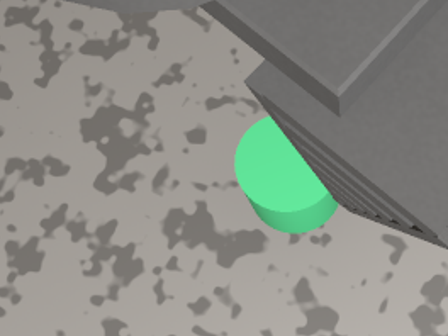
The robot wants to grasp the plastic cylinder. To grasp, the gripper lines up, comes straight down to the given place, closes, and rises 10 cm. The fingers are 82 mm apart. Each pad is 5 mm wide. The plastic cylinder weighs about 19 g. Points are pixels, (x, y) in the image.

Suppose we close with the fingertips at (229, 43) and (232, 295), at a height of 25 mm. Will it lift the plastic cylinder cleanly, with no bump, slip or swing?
No
